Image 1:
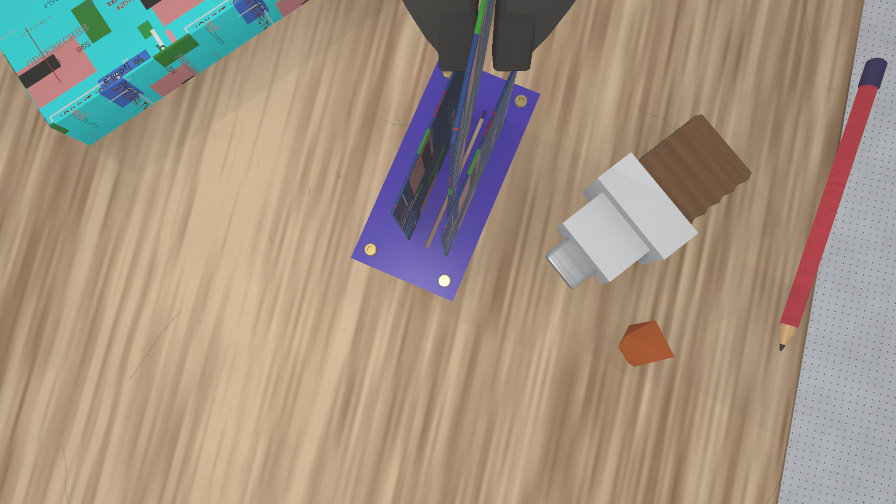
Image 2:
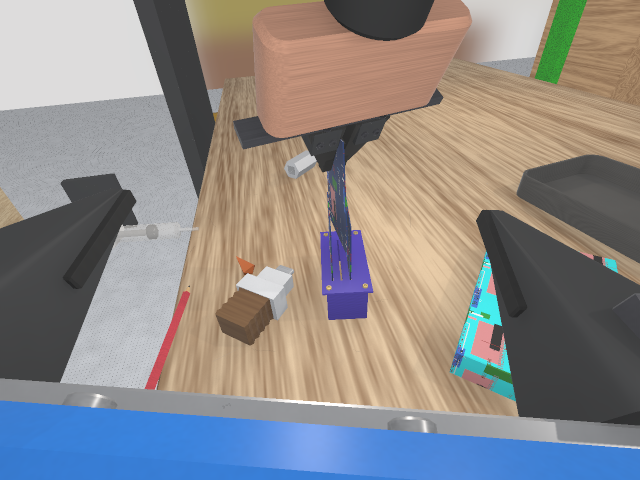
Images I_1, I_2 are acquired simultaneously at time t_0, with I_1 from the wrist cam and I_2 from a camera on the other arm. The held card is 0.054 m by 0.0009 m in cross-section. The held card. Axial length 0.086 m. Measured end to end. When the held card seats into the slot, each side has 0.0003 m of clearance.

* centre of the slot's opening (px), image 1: [456, 178]
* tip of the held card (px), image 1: [466, 136]
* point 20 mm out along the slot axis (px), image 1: [456, 163]
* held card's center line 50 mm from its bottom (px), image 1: [475, 70]
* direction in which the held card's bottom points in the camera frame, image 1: [0.00, 0.07, 1.00]
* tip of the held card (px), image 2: [338, 236]
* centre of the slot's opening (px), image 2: [339, 258]
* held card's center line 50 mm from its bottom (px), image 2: [335, 179]
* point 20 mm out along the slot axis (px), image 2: [338, 240]
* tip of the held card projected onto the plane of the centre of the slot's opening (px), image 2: [339, 263]
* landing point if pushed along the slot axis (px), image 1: [465, 161]
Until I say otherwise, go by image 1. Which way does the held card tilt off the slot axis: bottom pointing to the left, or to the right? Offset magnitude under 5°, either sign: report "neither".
neither
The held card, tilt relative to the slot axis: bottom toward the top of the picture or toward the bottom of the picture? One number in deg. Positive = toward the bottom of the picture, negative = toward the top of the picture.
-1
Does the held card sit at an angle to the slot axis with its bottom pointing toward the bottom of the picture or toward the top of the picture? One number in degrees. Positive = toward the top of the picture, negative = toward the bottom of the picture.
+1
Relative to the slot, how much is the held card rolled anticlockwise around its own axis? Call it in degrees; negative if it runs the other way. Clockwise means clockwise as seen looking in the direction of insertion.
+11
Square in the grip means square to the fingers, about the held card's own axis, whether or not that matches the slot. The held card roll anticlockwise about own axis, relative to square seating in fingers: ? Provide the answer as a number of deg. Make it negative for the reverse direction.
-12
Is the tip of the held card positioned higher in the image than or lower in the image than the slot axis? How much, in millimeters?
higher, 6.2 mm
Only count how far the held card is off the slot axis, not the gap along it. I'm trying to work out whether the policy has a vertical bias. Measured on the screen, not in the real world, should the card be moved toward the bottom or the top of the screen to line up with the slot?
Bottom
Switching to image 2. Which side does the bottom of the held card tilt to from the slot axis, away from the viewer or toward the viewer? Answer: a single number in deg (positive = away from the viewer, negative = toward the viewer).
-1
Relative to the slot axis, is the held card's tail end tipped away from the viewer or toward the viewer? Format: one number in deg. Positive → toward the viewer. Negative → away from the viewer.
-1
